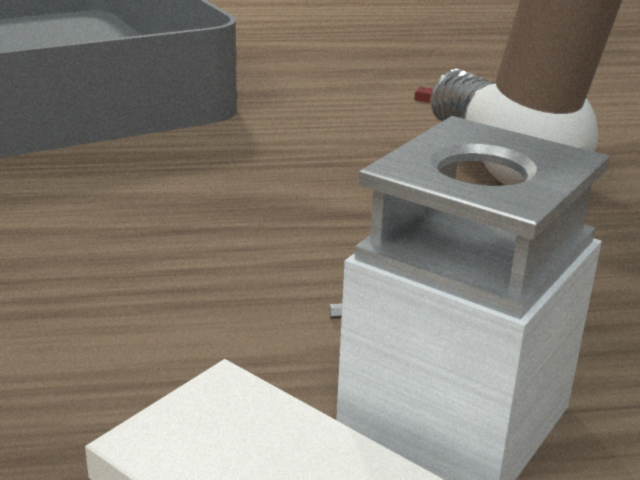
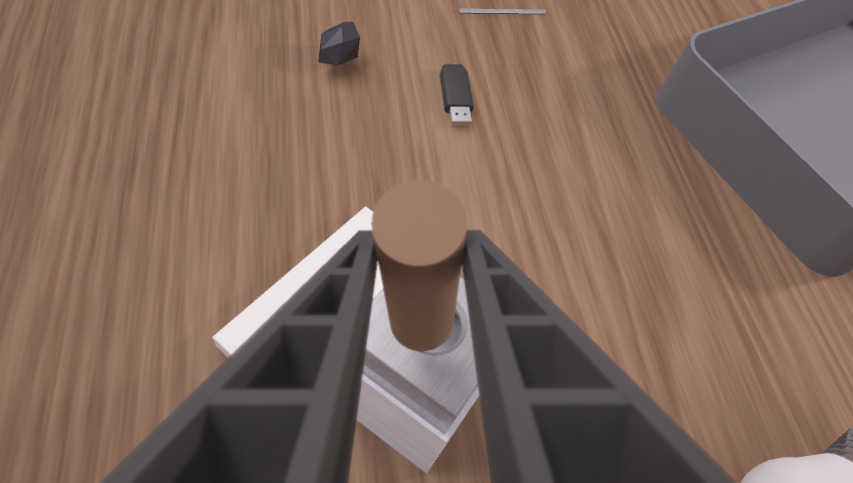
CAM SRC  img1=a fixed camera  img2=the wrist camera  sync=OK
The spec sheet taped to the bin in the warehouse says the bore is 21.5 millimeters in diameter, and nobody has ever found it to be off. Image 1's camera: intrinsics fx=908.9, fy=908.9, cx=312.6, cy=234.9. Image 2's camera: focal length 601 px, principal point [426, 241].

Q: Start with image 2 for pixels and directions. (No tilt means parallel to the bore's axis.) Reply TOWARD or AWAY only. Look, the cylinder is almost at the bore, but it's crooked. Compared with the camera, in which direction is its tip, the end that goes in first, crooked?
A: AWAY
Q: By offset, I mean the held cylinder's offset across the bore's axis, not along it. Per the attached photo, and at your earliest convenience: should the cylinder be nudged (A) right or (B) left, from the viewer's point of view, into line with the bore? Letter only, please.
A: A
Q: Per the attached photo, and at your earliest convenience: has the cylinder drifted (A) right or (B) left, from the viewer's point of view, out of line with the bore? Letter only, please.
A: B
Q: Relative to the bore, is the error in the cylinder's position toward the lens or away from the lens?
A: Toward the lens
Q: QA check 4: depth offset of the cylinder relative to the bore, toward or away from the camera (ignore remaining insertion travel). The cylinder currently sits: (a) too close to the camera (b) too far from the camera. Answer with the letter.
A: a
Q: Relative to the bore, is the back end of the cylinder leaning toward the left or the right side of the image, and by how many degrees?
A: Toward the left side, 5 degrees
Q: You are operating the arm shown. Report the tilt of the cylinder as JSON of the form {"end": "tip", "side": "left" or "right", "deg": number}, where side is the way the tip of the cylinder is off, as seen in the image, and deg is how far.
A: {"end": "tip", "side": "right", "deg": 5}
